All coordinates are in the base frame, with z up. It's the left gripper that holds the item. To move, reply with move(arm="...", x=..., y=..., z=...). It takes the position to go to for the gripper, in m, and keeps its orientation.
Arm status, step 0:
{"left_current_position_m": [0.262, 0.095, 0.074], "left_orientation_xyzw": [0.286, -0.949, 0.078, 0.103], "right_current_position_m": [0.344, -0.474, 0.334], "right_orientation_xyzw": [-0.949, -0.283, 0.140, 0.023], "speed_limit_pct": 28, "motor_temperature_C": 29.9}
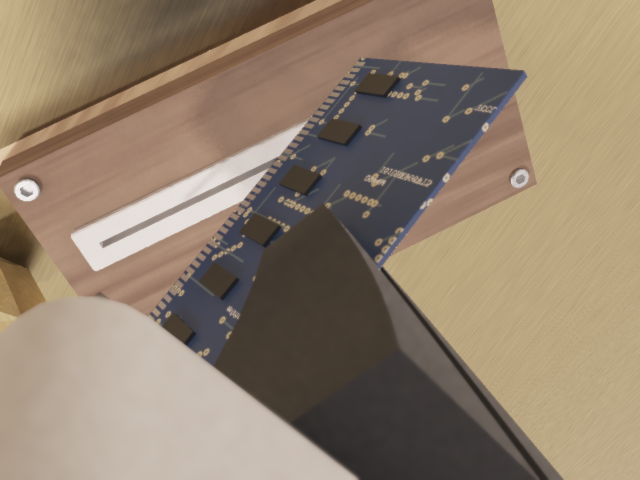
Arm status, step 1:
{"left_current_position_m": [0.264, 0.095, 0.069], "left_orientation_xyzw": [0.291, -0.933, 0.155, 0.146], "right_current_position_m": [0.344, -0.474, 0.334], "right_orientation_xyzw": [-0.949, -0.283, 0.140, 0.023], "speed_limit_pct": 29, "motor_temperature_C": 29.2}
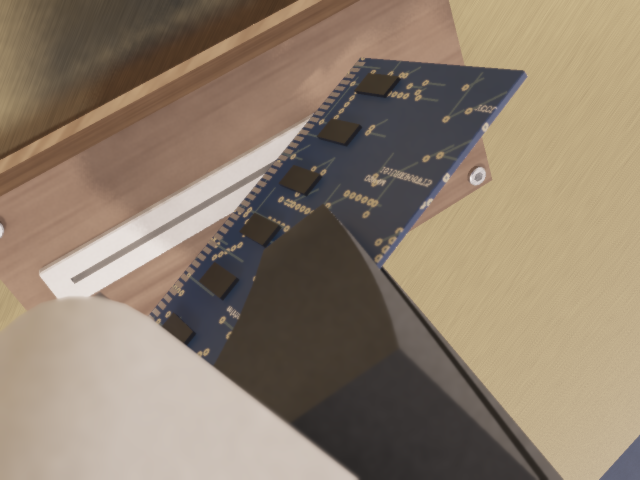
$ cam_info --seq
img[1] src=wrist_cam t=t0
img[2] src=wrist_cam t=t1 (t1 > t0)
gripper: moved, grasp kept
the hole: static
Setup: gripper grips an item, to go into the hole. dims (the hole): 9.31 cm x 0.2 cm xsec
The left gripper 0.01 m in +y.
move(arm="left", x=0.264, y=0.105, z=0.069)
